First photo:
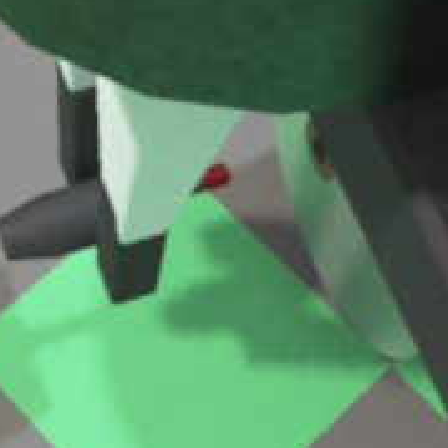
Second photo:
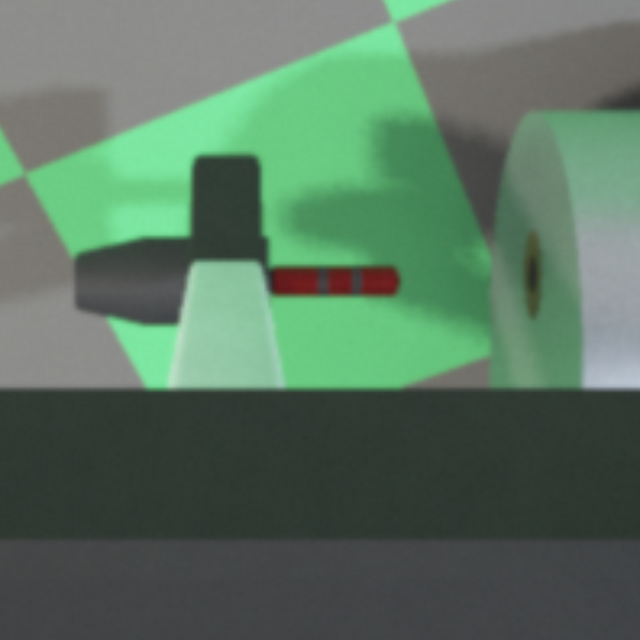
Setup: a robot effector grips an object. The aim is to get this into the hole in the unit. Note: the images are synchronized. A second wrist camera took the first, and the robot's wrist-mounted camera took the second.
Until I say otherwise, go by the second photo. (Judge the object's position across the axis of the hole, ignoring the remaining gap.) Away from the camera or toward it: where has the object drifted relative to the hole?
Toward it

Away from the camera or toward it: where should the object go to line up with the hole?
Away from it

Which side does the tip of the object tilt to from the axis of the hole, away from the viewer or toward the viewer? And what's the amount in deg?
0.0 degrees
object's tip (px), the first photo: (228,172)
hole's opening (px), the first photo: (319,150)
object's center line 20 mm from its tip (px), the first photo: (98,211)
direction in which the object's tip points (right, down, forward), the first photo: [0.95, -0.29, 0.13]
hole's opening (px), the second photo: (533,274)
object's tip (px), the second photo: (398,281)
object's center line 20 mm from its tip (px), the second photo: (213,281)
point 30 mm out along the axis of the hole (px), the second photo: (256,274)
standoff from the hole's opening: 14.7 mm
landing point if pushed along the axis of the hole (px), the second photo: (535,281)
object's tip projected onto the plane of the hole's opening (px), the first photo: (320,144)

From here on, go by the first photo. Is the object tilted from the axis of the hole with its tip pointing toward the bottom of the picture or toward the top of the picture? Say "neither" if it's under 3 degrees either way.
neither
